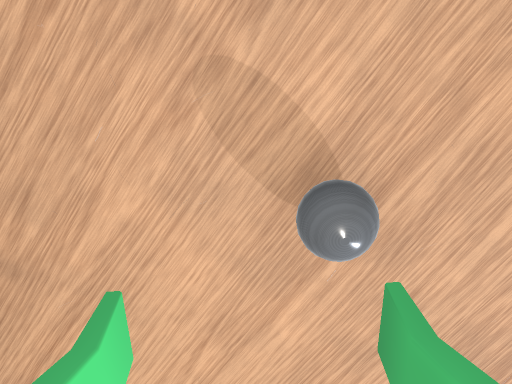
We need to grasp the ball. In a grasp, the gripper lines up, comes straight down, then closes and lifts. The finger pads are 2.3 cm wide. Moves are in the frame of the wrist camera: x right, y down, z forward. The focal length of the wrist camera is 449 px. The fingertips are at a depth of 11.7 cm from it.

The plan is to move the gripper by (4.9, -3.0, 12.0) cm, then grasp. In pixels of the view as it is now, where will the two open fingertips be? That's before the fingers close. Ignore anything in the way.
(286, 202) and (411, 198)

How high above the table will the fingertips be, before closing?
4.0 cm

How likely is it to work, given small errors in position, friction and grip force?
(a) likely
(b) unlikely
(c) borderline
b
